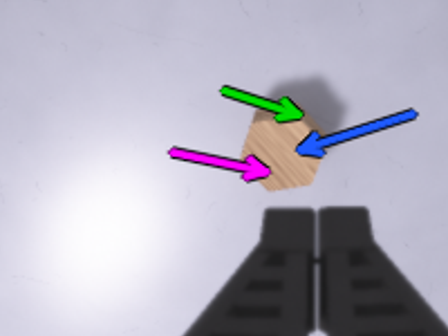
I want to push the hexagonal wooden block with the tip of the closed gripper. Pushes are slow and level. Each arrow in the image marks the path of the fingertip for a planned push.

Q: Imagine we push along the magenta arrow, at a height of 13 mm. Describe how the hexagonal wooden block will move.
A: It slides, and turns counterclockwise by about 25° (seen from above).
